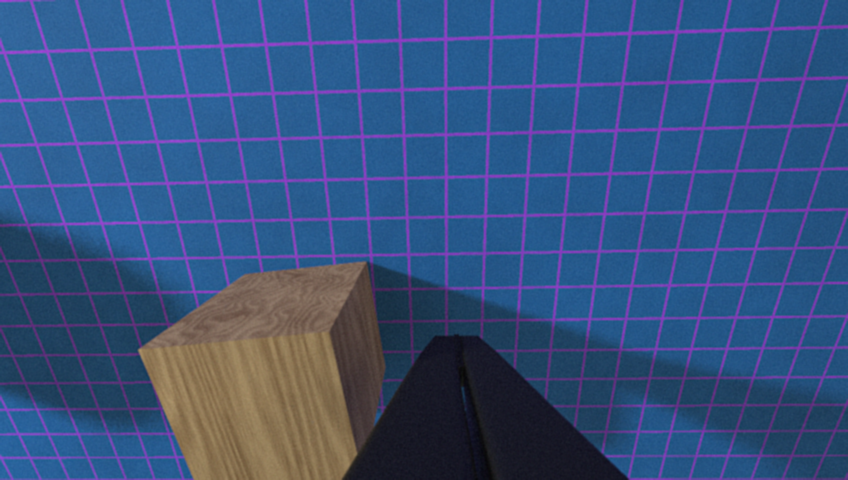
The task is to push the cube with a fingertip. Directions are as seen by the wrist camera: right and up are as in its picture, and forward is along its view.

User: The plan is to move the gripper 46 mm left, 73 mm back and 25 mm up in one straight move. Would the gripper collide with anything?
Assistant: No.

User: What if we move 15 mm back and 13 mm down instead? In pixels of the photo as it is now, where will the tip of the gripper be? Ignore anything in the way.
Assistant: (460, 394)

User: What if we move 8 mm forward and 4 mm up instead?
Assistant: (454, 327)

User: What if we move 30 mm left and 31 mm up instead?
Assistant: (377, 260)

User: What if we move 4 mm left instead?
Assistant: (445, 342)
